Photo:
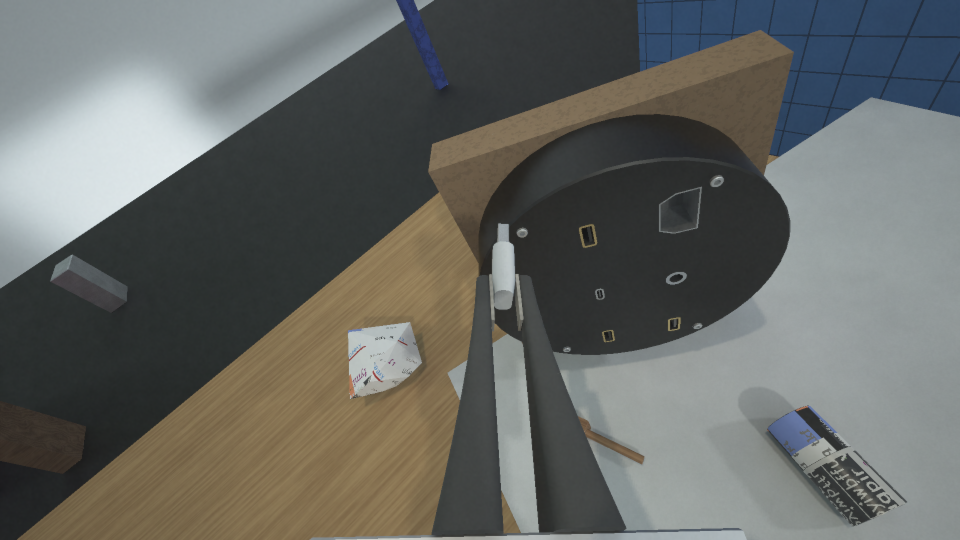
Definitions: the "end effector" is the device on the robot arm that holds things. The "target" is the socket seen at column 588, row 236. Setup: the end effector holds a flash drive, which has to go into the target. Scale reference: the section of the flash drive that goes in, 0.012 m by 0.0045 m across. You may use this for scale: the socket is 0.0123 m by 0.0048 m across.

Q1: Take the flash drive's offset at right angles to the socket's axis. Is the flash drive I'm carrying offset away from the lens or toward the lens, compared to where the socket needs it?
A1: It's offset toward the lens.
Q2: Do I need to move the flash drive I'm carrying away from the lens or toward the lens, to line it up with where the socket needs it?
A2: I need to move it away from the lens.
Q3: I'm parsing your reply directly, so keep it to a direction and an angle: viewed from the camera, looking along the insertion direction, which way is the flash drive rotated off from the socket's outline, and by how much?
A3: clockwise 20.7°
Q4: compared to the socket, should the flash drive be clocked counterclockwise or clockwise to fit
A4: counterclockwise
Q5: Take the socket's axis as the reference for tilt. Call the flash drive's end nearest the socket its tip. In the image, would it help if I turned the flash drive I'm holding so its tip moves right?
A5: No
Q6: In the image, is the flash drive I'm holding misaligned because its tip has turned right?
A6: Yes
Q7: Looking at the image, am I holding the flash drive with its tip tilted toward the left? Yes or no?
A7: No
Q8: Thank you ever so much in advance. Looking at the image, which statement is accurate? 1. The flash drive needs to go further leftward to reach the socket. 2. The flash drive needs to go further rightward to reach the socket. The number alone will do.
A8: 2
